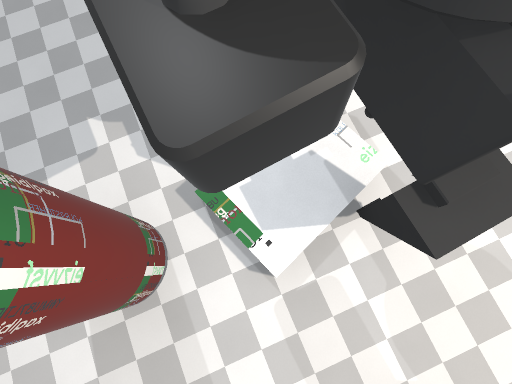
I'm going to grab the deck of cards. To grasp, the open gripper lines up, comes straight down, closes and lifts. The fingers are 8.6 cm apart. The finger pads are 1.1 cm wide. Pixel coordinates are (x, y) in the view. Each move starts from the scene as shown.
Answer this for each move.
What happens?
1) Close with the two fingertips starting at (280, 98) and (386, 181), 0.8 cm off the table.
It's held firmly, and lifts cleanly.
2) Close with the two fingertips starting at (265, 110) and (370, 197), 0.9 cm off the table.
It's held firmly, and lifts cleanly.
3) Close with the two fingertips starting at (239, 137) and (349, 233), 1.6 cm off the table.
It's held firmly, and lifts cleanly.
